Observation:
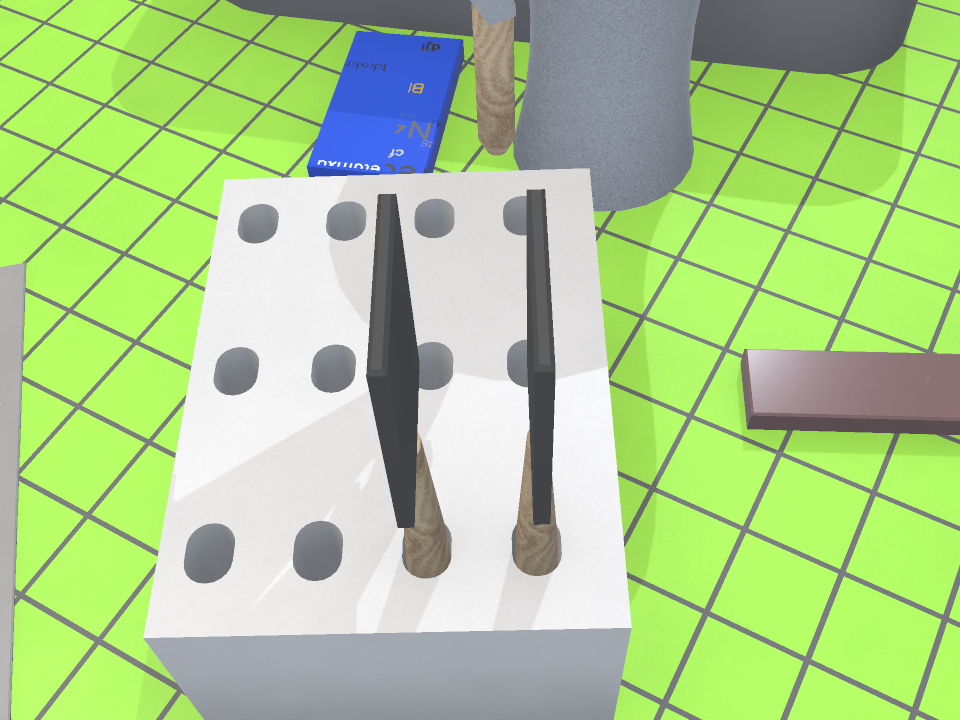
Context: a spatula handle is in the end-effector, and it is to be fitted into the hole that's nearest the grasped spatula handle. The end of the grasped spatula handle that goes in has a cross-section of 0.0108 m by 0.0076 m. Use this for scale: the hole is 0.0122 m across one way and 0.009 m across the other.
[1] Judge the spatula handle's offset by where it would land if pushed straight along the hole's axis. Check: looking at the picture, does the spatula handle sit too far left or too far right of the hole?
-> Too far left

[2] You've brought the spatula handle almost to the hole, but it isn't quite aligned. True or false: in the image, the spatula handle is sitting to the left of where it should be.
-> True
